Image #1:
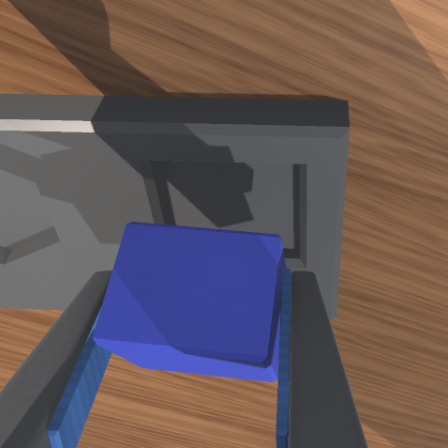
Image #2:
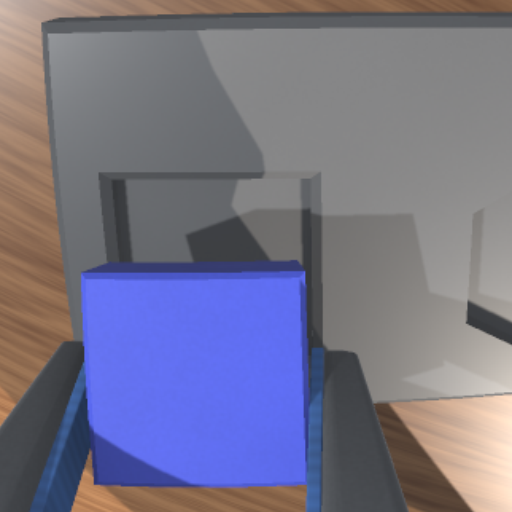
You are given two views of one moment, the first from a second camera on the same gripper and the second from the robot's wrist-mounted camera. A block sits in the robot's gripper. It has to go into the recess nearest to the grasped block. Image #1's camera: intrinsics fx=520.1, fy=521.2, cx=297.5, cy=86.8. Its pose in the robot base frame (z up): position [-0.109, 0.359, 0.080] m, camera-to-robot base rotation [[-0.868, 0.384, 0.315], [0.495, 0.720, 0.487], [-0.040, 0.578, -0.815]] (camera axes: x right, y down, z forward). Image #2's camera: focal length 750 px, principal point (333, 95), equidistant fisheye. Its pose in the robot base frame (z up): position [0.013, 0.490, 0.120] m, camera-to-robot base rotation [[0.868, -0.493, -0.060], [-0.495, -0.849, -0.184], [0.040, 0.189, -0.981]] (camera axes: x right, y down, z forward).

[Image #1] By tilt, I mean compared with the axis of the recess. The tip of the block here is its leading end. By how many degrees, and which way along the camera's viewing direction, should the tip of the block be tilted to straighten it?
20° away from the camera

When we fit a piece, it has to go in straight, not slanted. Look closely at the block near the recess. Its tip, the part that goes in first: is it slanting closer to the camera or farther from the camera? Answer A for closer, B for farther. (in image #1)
A

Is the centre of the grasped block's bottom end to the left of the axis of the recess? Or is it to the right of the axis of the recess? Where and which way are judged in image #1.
left

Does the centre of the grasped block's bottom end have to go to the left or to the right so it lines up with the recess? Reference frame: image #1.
right

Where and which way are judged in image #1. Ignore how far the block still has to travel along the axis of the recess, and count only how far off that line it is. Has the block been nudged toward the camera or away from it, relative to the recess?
Toward it
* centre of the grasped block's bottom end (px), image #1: (216, 251)
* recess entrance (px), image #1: (229, 218)
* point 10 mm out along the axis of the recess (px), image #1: (223, 249)
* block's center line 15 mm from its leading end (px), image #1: (203, 318)
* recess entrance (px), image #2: (213, 276)
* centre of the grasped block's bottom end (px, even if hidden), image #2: (206, 353)
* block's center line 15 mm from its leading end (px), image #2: (200, 371)
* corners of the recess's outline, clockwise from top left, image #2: (109, 182), (310, 181), (313, 360), (128, 358)
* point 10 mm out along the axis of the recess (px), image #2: (207, 298)
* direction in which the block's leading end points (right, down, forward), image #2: [-0.10, 0.15, 0.98]
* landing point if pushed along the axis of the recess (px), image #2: (216, 311)
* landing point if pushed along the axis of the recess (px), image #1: (226, 198)
